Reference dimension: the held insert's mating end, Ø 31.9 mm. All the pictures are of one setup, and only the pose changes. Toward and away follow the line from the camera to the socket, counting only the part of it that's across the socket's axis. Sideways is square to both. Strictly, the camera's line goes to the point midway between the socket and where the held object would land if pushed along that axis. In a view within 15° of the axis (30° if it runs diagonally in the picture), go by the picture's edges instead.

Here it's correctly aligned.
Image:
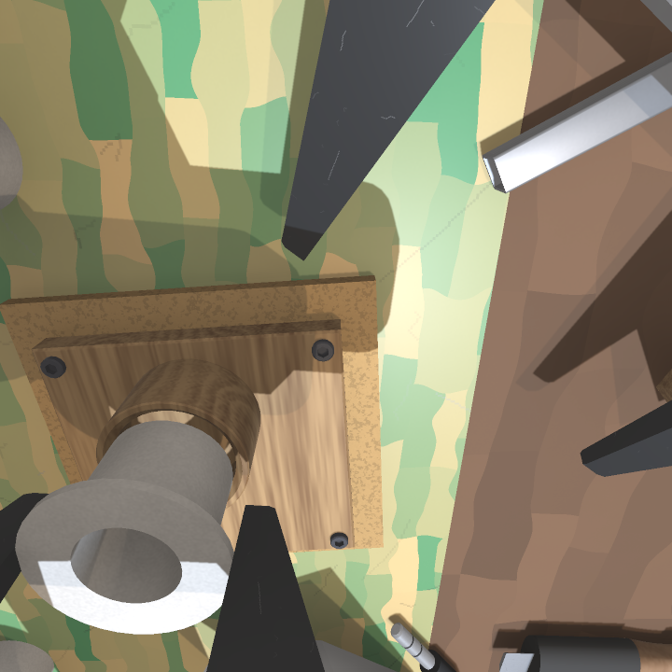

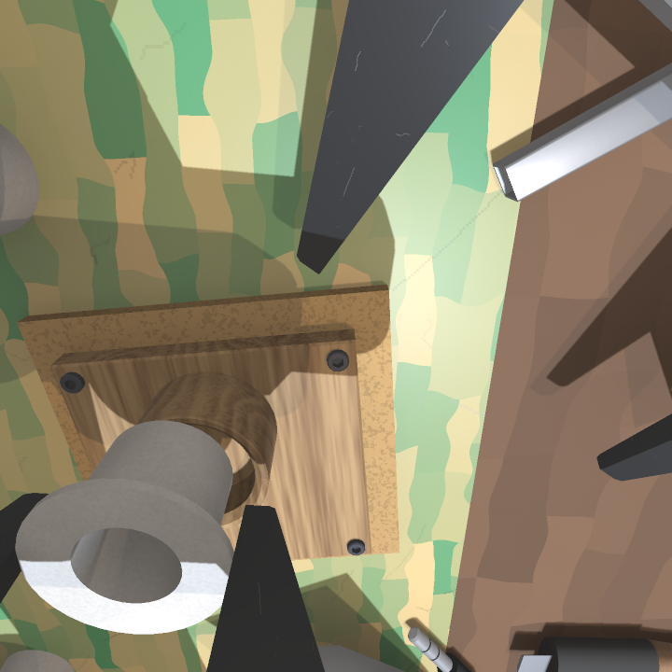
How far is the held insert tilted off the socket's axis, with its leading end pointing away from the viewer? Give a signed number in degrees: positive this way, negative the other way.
0.0

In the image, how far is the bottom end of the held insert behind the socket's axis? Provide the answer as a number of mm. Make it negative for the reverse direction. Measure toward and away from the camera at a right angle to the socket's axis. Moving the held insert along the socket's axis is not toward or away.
-2
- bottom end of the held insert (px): (170, 471)
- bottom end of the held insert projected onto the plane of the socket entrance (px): (172, 467)

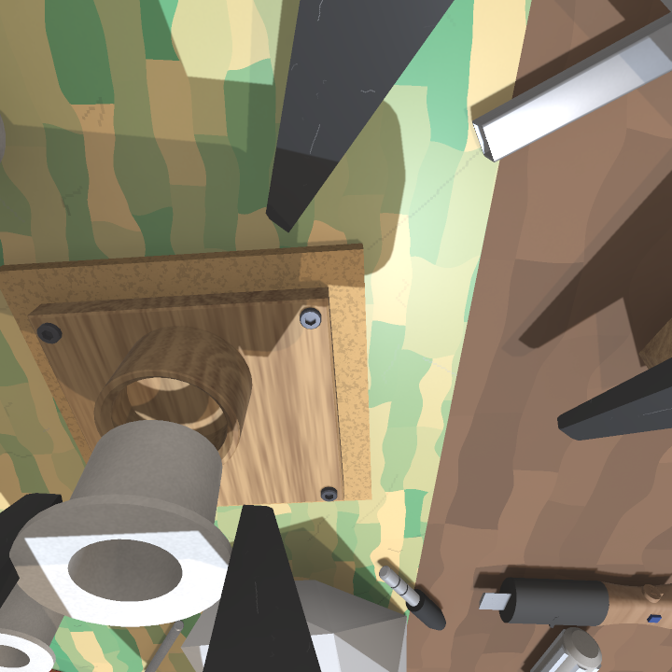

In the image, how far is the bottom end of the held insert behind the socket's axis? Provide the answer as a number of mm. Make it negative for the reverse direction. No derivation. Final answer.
1
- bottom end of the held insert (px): (158, 466)
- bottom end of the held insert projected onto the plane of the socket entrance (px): (173, 433)

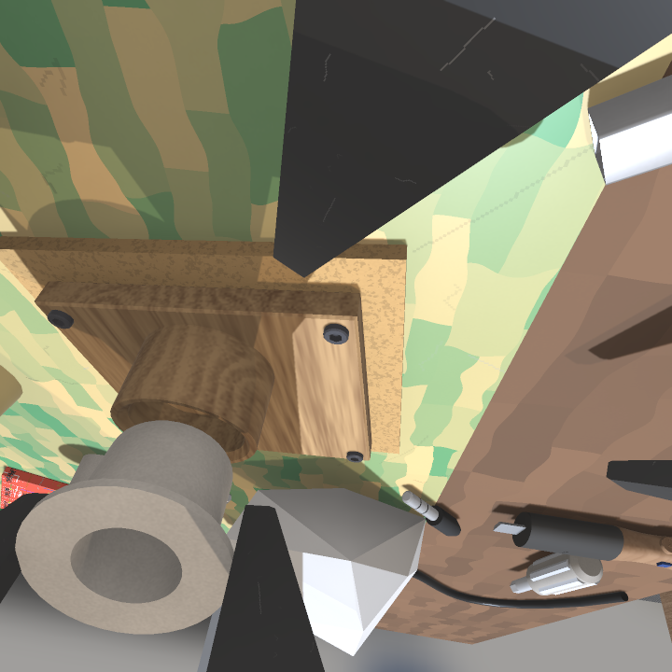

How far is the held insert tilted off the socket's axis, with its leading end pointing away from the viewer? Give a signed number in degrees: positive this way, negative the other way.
28.9

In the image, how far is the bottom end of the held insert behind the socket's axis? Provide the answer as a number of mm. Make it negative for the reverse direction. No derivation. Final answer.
0
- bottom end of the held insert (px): (170, 471)
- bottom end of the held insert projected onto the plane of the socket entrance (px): (184, 435)

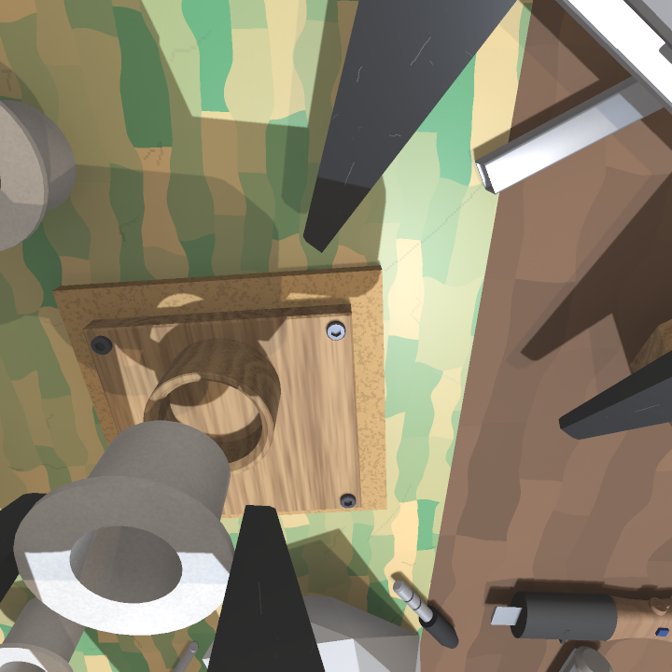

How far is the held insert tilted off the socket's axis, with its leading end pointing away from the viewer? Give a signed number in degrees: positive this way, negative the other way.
2.7

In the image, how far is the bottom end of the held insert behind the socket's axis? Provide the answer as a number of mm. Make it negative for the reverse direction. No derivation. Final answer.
-1
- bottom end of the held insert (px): (168, 472)
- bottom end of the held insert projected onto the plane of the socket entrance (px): (192, 419)
